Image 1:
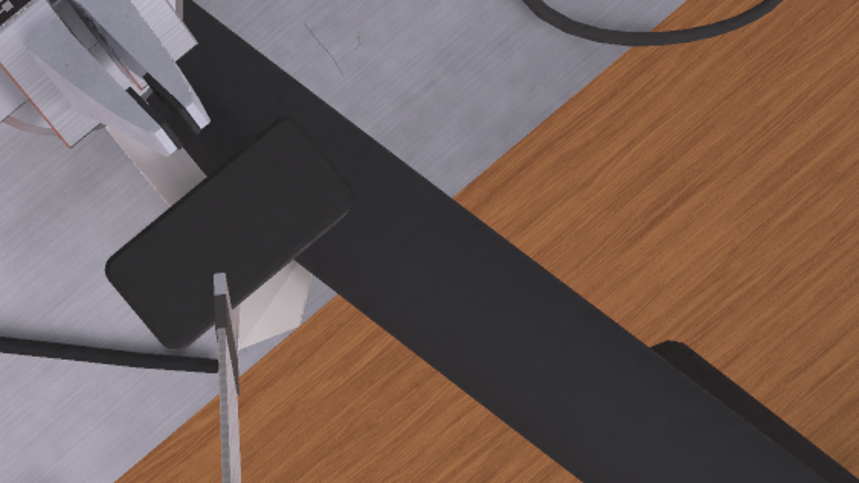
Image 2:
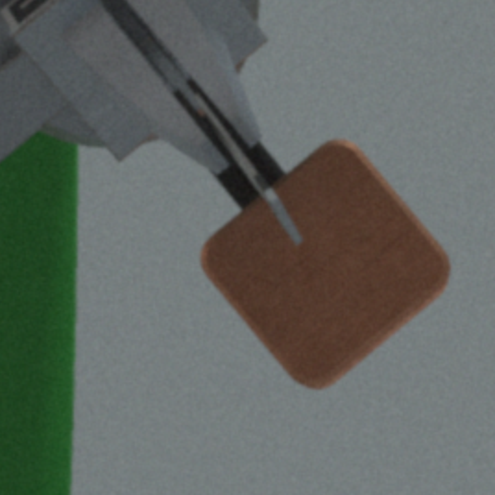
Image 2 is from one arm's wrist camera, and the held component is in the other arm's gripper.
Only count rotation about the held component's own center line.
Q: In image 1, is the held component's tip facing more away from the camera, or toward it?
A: away
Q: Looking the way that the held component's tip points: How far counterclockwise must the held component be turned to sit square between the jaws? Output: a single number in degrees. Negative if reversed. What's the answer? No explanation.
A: -8.3
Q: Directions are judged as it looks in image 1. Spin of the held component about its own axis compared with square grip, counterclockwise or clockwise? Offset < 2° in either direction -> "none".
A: counterclockwise
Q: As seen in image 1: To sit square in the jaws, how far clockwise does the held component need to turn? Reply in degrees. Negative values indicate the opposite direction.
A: 8.3
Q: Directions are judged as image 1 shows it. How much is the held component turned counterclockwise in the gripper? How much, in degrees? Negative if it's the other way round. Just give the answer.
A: 8.3
